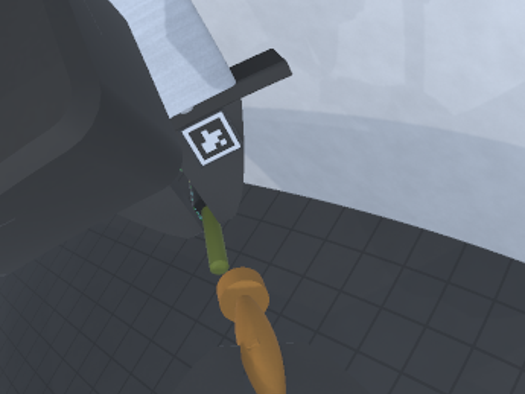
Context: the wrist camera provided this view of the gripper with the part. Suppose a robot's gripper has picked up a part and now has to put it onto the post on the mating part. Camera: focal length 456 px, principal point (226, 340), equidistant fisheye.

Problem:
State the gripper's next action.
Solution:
Tilt the part's tail end 2° to the left and 13° further from the camera, pivoting on its leading end. Move the part 0.6 cm to the left. Then guide it straight on.
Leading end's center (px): (240, 287)
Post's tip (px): (219, 269)
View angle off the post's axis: 42°
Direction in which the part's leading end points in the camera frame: [-0.13, -0.60, 0.79]

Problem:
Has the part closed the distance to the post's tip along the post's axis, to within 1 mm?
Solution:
No
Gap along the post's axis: 1.1 cm
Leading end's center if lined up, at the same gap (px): (223, 290)
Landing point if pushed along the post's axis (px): (235, 267)
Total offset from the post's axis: 0.6 cm
